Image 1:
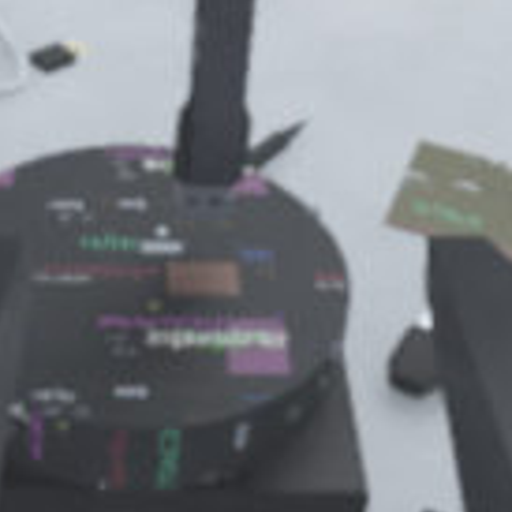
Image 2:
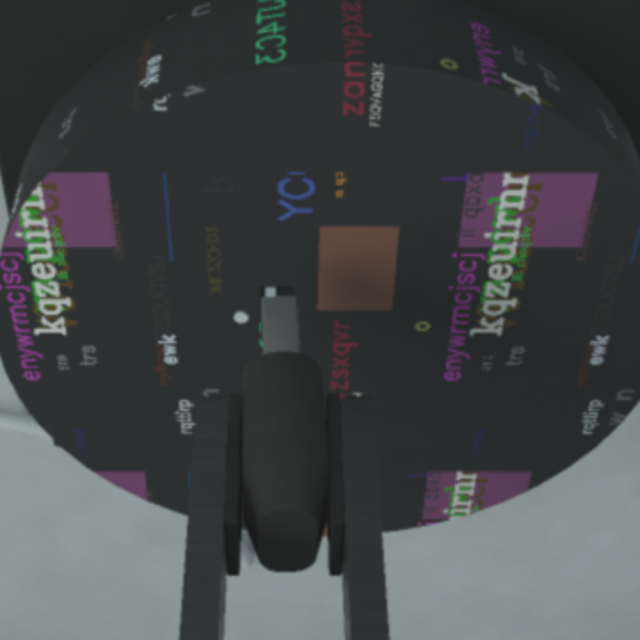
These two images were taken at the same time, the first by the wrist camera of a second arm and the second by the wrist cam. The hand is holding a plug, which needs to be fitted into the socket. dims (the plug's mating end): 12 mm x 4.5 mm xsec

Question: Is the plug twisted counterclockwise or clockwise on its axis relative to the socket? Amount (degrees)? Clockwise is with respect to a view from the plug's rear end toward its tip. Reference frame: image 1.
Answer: 0°
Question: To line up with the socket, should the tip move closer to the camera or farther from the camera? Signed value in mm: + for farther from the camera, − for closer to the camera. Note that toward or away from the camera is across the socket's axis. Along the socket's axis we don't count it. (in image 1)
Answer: -0.2
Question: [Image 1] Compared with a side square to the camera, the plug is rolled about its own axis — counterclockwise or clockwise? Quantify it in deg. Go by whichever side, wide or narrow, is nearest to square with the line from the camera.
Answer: 8° counterclockwise
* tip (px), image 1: [201, 214]
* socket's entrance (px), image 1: [162, 246]
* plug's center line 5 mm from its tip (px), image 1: [203, 197]
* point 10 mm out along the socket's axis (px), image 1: [164, 213]
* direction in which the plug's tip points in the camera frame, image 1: [-0.13, 0.80, 0.58]
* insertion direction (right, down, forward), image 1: [-0.08, 0.82, 0.56]
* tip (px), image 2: [279, 328]
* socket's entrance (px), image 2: [276, 315]
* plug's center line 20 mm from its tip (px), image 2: [284, 445]
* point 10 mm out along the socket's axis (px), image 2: [276, 368]
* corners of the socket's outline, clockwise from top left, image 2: [260, 285], [293, 285], [292, 344], [261, 344]
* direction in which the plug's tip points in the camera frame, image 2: [-0.03, -0.62, 0.79]
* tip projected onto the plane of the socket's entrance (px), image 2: [279, 273]
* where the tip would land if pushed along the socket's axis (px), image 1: [197, 248]
